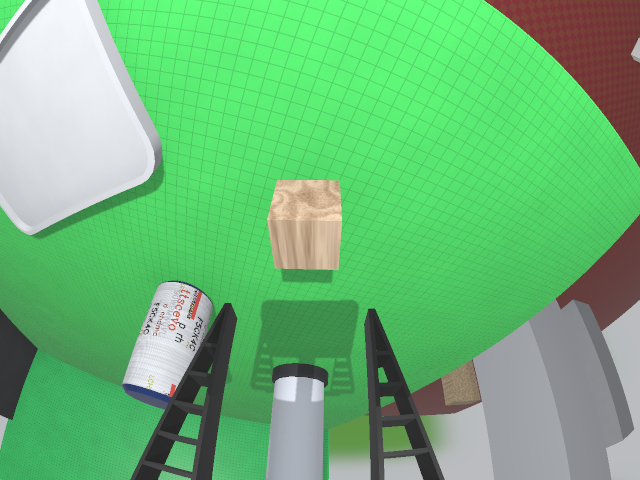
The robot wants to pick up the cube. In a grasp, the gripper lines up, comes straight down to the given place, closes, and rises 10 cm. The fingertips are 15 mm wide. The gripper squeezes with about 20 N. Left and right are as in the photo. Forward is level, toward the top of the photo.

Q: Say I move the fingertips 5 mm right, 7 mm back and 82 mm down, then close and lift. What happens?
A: It's held firmly, and lifts cleanly.

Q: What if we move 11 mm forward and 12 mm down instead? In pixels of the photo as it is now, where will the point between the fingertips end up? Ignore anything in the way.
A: (299, 282)

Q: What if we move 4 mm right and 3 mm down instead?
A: (307, 309)

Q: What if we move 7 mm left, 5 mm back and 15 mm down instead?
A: (288, 295)

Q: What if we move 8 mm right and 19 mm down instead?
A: (317, 284)

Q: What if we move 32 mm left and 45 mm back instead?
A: (252, 349)

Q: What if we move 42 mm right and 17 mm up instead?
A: (388, 346)

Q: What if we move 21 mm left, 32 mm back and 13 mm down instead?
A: (269, 322)

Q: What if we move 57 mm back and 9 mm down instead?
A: (305, 347)
